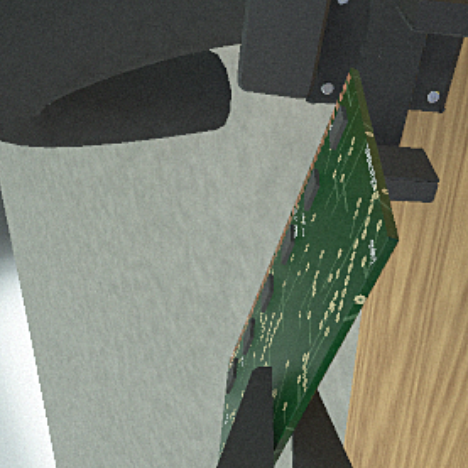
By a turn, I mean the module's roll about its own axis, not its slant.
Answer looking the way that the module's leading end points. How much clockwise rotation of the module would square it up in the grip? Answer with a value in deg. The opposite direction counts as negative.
-18
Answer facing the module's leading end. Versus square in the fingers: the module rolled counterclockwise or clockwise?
Counterclockwise
